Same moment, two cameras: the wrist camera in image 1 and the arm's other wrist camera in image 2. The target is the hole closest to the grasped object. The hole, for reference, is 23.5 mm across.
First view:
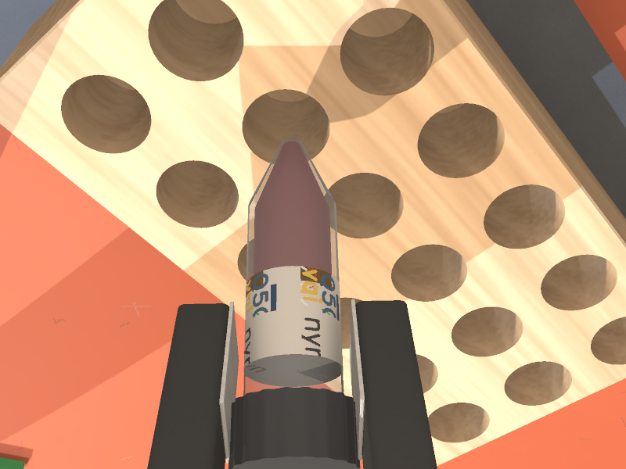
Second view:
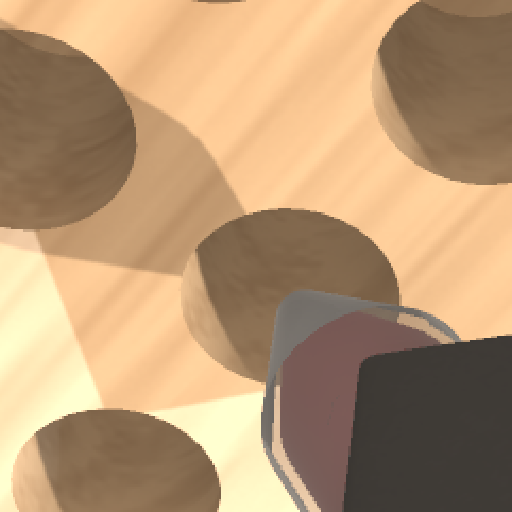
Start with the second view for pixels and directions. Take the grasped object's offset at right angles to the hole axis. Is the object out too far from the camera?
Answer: No
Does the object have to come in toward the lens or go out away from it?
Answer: out
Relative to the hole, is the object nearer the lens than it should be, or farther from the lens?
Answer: Nearer
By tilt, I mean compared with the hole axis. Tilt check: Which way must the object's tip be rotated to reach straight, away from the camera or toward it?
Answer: The tip must be rotated 8.3° toward the camera.
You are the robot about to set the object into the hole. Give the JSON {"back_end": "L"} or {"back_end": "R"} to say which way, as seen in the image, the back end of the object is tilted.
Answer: {"back_end": "R"}
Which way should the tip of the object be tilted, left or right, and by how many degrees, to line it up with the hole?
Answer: Right, 21.4 degrees
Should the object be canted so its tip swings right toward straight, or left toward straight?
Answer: Right
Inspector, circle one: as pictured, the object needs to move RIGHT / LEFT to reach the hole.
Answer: Left
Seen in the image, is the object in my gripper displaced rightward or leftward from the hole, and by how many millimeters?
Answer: Rightward, 1.2 mm
